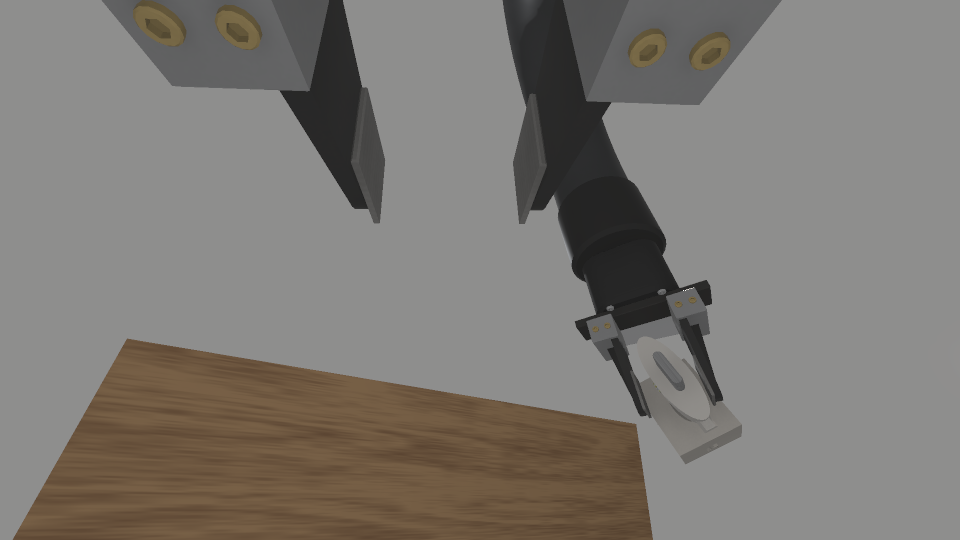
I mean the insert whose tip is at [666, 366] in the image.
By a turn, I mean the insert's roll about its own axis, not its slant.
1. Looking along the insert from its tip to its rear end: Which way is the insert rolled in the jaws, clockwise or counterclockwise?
Counterclockwise

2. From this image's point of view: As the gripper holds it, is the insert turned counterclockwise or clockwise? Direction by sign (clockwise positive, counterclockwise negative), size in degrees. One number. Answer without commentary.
-16.2

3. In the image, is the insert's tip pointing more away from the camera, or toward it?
Toward

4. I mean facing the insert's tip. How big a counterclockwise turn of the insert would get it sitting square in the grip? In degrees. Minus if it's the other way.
-16.2
